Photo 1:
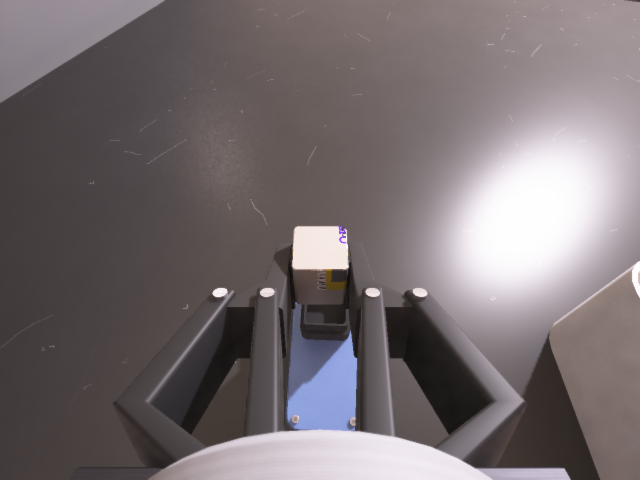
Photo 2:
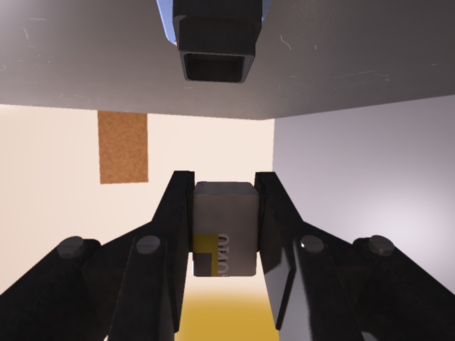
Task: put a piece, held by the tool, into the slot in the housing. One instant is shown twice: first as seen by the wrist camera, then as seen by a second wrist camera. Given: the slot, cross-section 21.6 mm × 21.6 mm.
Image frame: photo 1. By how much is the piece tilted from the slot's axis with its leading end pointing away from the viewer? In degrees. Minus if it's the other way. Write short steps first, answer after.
Leading end at (319, 283)
20 mm back along its center line: (320, 256)
If it were straight, that would be at (319, 264)
The difference has a component of 7.8 px away from the viewer
At about 2.36 px/mm, that's 7.8 / 2.36 = 3.3 mm
Its tail end leans asin(3.3 / 20) = 9° that way, so its leading end points toward the viewer
Answer: -9
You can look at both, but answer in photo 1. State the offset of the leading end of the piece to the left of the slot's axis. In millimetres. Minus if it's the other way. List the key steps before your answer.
Leading end at (319, 283), slot at (326, 303)
Gap along the axis ≈ 41.9 mm
Pushed straight in, it lands at (319, 311)
Its miss has a component of 6.3 px to the left
Scale that way ≈ 1.84 px/mm
Offset = 6.3 / 1.84 = 3.4 mm
Answer: 3.4
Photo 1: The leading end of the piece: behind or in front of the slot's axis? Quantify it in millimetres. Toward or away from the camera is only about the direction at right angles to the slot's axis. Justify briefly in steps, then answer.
Photo 1: leading end at (319, 283), slot at (326, 303)
Photo 2: leading end at (225, 187), slot at (215, 69)
Let g be the gap along the axis, d the offset away from photo 1's camera, and s the offset to the right in photo 1
s ≈ -3.4 mm
In photo 1 it looks 8.4 mm out along the axis: 0.31 g + 0.95 d + 0.03 s = 8.4
In photo 2 it looks 36.6 mm out along the axis: 0.92 g + 0.4 d - 0.01 s = 36.6
Solving: g = 41.8 mm, d = -4.7 mm
Answer: in front, 4.7 mm
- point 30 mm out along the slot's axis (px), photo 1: (327, 283)
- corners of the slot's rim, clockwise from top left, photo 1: (307, 284), (346, 285), (346, 324), (305, 322)
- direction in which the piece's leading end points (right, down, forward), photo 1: [0.00, 0.62, 0.79]
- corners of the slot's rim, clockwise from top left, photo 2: (182, 52), (251, 56), (241, 82), (187, 80)
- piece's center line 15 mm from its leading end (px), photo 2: (224, 229)
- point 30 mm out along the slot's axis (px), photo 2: (214, 153)
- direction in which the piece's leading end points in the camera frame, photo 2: [0.02, -0.99, -0.14]
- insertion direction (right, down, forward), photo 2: [0.01, -1.00, 0.02]
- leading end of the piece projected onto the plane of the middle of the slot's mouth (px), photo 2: (226, 64)
